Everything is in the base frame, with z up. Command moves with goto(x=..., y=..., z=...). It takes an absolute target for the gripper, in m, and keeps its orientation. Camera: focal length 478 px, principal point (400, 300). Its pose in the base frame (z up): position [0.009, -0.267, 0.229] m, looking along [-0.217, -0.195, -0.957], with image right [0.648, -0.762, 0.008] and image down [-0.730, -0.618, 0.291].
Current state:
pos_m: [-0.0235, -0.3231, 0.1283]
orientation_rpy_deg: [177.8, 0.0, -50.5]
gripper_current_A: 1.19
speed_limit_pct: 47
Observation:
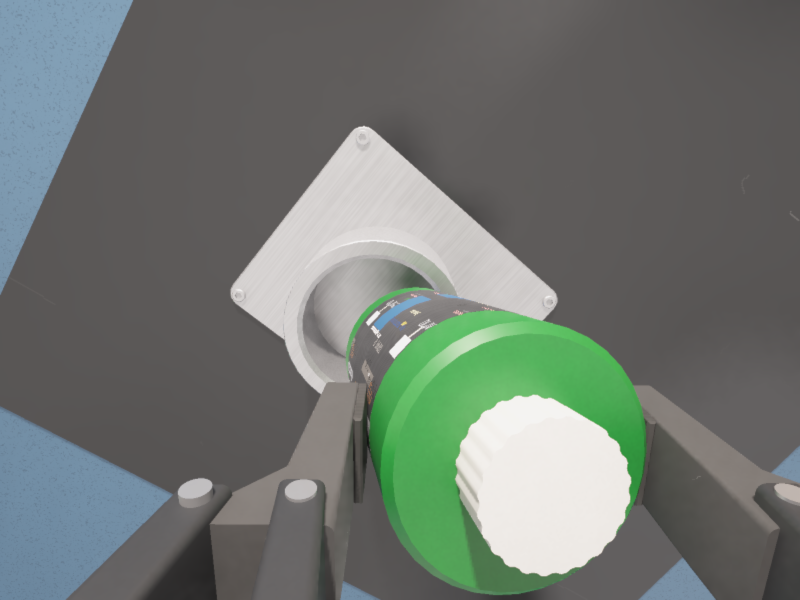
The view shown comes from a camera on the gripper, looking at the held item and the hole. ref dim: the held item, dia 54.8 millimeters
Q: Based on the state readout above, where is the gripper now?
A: [-0.0235, -0.3231, 0.1283]

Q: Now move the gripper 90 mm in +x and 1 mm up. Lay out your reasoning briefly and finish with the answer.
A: Now at [-0.0235, -0.3231, 0.1283]
Move by [0.0900, 0.0000, 0.0010]
x: -0.0235 + 0.0900 = 0.0665
y: -0.3231 + 0.0000 = -0.3231
z: 0.1283 + 0.0010 = 0.1293
So: goto(x=0.0665, y=-0.3231, z=0.1293)

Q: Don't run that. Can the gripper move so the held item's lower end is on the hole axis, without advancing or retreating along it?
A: goto(x=-0.0304, y=-0.3072, z=0.1283)
